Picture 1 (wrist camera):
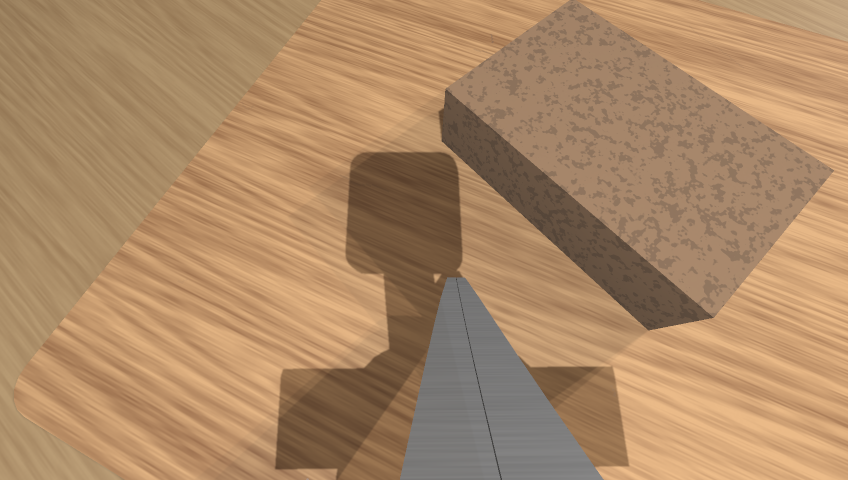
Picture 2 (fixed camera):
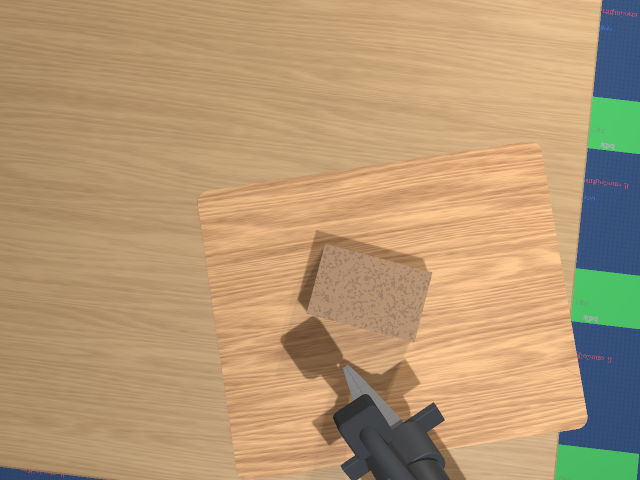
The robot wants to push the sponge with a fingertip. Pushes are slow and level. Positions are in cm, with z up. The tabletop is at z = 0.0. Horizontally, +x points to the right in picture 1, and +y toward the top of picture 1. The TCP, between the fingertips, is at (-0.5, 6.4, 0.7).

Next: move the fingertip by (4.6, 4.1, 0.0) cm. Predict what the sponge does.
It slides along with almost no turn.

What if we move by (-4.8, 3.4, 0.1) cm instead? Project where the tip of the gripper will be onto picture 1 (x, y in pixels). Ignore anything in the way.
(315, 196)

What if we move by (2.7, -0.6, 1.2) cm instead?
(555, 305)

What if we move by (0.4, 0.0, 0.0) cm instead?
(467, 293)

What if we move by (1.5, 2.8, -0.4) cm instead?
(492, 219)
